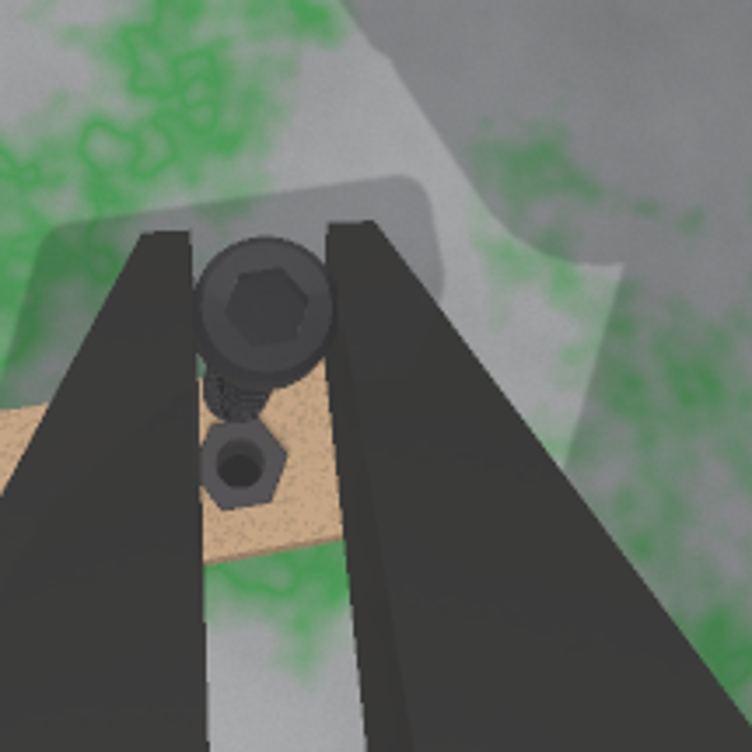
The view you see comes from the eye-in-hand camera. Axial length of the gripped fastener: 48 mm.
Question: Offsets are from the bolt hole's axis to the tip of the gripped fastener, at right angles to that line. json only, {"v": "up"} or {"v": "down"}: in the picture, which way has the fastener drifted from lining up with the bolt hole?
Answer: {"v": "up"}
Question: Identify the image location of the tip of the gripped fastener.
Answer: (235, 389)
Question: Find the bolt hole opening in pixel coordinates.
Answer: (240, 463)
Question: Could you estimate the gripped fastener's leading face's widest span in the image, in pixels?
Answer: 67
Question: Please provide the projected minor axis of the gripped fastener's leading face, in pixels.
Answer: 66
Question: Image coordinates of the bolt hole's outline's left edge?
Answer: (215, 462)
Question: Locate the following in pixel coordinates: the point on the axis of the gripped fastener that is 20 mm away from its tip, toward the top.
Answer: (246, 361)
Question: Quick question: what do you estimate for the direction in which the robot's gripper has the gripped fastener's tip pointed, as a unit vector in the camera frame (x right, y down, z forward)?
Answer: [-0.15, 0.32, 0.93]
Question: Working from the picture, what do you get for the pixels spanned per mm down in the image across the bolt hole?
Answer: 6.2
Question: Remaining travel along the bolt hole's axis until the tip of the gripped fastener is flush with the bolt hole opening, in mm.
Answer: Unclear from nearly end-on: roughly 57 to 82 mm. A look from the side would settle it.
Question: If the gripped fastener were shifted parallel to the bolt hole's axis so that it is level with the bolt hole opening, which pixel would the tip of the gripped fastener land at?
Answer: (233, 451)
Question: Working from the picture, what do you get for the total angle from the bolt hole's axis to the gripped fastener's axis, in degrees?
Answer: 2.8
